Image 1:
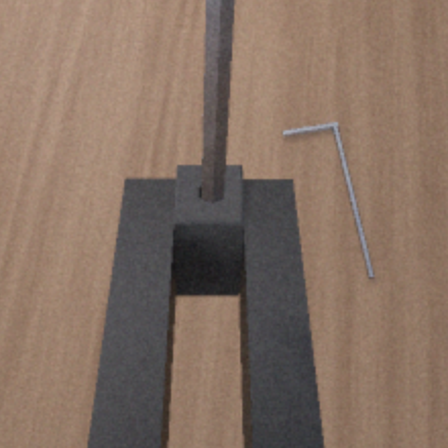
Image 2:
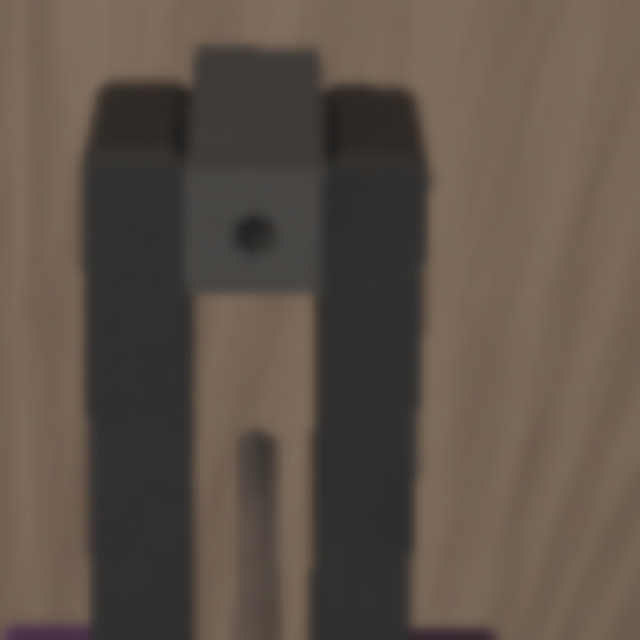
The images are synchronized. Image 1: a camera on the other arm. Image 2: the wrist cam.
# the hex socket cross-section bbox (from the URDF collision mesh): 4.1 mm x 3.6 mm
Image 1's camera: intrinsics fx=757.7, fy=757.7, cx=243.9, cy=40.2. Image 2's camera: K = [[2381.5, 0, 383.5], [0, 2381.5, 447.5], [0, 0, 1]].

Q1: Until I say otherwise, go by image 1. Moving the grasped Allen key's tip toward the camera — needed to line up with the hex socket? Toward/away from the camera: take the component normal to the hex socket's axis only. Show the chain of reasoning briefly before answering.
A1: Image 1: leading end at [212, 194], hex socket at [209, 192]
Image 2: leading end at [256, 446], hex socket at [255, 235]
Let g be the gap along the axis, d the offset away from image 1's camera, and s the offset to the right in image 1
s ≈ 0.5 mm
In image 1 it looks -0.3 mm out along the axis: 0.58 g + 0.82 d = -0.3
In image 2 it looks 16.9 mm out along the axis: 0.49 g - 0.87 d + 0.01 s = 16.9
Solving: g = 15.0 mm, d = -11.0 mm
So: No
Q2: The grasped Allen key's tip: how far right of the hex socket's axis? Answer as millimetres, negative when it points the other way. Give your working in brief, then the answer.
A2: Leading end at [212, 194], hex socket at [209, 192]
Gap along the axis ≈ 15.0 mm
Pushed straight in, it lands at [211, 250]
Its miss has a component of 3.1 px right
Scale that way ≈ 6.22 px/mm
Offset = 3.1 / 6.22 = 0.5 mm
So: +0.5
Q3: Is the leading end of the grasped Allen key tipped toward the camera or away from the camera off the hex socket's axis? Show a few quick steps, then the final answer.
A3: If it were straight, the grasped Allen key would be seen about 35° from end-on
It's seen about 40° from end-on
Its back end leans 40 - 35 = 5° away from the camera, so its leading end points toward the camera
So: Toward
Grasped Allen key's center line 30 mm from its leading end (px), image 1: [219, 28]
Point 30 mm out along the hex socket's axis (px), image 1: [212, 65]
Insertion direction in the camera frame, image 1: [-0.04, 0.73, 0.69]
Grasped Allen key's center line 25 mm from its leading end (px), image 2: [257, 622]
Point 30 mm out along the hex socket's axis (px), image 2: [251, 440]
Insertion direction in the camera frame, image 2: [-0.04, -0.57, 0.82]
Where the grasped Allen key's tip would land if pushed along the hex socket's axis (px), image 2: [258, 346]
